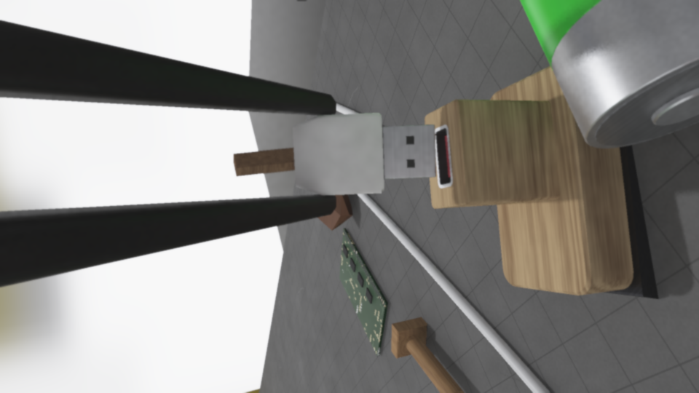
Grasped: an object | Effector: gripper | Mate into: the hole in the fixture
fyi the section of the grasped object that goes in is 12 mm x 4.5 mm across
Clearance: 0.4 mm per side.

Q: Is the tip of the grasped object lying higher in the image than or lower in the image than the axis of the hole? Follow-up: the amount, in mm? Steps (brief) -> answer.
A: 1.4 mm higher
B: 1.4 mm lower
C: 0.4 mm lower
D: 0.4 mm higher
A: Leading end at [434, 150], hole at [443, 156]
Gap along the axis ≈ 2.1 mm
Pushed straight in, it lands at [442, 150]
Its miss has a component of 6.2 px toward the top of the picture
Scale that way ≈ 4.32 px/mm
Offset = 6.2 / 4.32 = 1.4 mm
Final answer: A
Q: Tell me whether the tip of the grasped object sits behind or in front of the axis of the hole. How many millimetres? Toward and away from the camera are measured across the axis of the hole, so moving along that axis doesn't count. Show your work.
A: Leading end at [434, 150], hole at [443, 156]
Gap along the axis ≈ 2.1 mm
Pushed straight in, it lands at [442, 150]
Its miss has a component of 0.5 px away from the viewer
Scale that way ≈ 2.16 px/mm
Offset = 0.5 / 2.16 = 0.2 mm
Final answer: 0.2 mm behind
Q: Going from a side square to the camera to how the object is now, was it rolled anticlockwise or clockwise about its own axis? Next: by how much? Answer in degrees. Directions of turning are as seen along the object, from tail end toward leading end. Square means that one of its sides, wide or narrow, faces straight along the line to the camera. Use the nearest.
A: 1° clockwise
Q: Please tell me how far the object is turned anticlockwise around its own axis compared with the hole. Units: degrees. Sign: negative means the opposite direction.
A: -10
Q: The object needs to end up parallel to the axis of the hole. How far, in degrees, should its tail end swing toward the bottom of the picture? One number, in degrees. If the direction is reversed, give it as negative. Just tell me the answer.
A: -1
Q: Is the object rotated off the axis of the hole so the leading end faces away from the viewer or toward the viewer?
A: toward
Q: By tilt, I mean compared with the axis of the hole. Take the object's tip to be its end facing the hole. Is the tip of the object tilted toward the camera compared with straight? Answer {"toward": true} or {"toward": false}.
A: {"toward": true}
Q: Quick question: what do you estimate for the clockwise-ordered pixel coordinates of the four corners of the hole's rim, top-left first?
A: [435, 132], [446, 127], [451, 182], [440, 185]
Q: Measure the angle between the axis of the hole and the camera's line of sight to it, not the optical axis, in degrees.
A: 61
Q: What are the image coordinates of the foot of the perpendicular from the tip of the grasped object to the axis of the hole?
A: [434, 157]
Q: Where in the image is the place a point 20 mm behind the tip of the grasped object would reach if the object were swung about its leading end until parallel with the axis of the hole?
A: [352, 152]
